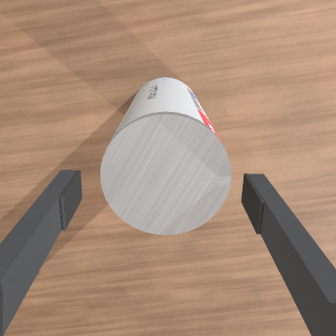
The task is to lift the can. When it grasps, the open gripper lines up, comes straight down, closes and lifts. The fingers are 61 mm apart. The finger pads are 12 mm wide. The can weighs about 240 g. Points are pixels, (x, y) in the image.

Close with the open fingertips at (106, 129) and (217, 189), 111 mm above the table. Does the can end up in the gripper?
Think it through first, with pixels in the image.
Way in: clear.
The fingers overlap it by 23 mm from their tips.
Width at the pads: 52 mm
Once gripped, the pads press on it head-on.
Weight: about 240 g
Center of mass: (165, 131), 2 mm horizontally from the middle of where it's gripped
The pads can hold that.
Answer: Yes.
